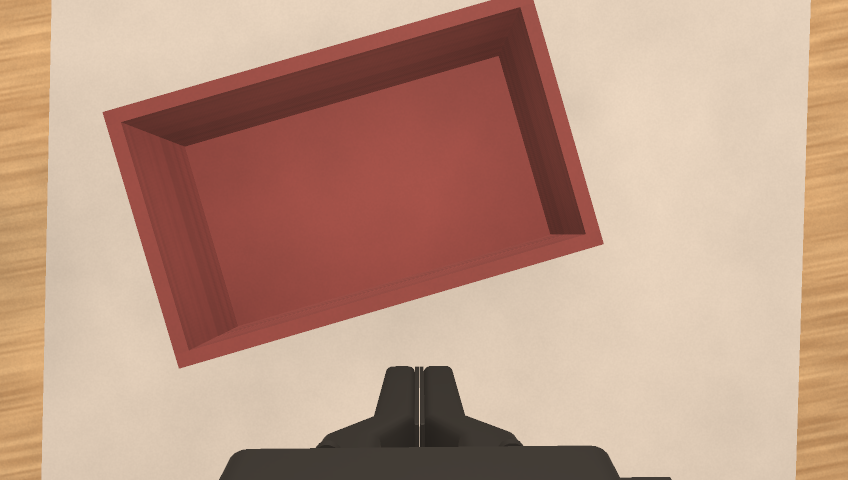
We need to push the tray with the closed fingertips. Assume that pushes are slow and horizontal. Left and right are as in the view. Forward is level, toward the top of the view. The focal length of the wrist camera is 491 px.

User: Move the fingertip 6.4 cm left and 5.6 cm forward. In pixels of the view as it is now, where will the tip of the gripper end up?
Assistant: (196, 193)

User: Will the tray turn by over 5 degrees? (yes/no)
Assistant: yes

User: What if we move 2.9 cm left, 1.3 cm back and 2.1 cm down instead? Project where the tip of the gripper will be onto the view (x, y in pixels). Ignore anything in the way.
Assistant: (331, 405)

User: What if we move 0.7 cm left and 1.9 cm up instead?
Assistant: (390, 409)

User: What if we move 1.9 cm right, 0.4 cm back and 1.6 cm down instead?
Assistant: (478, 382)
